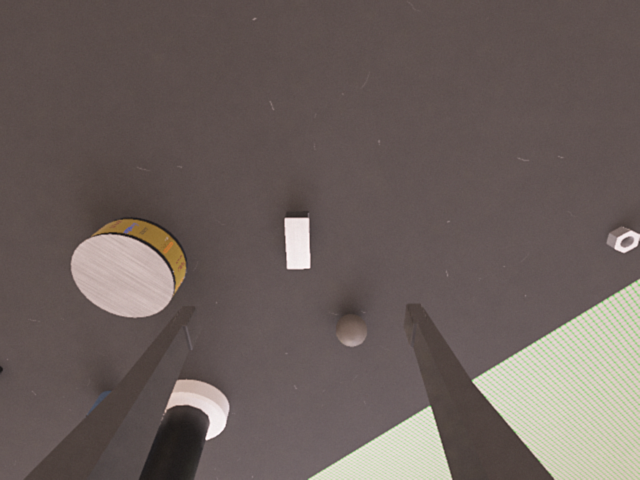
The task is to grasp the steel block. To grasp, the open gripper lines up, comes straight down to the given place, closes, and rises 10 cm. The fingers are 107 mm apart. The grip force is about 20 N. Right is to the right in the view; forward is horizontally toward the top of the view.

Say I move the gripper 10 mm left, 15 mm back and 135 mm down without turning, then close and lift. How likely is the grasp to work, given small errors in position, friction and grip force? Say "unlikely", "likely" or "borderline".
likely
